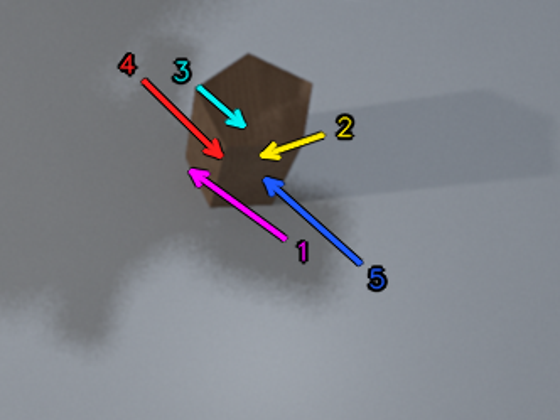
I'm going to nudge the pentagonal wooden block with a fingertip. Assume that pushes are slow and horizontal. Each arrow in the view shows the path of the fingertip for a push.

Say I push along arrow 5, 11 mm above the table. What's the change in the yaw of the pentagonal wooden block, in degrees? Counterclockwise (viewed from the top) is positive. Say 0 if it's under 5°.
0
